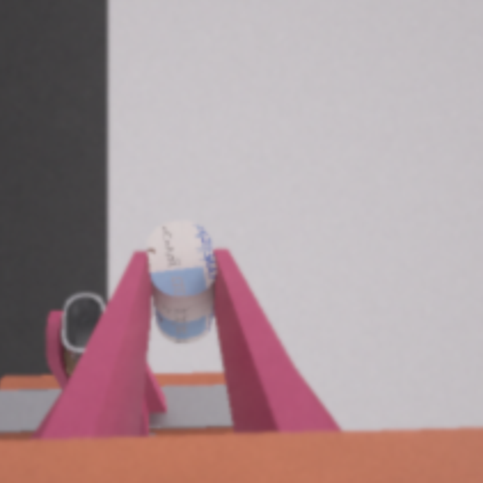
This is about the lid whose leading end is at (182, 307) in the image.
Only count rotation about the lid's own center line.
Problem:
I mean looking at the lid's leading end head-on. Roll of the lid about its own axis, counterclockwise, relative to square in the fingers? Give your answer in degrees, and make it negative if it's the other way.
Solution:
-6
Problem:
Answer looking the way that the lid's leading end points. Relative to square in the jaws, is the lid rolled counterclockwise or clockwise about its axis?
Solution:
Counterclockwise
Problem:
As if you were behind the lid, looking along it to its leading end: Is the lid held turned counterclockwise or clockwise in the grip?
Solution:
Counterclockwise
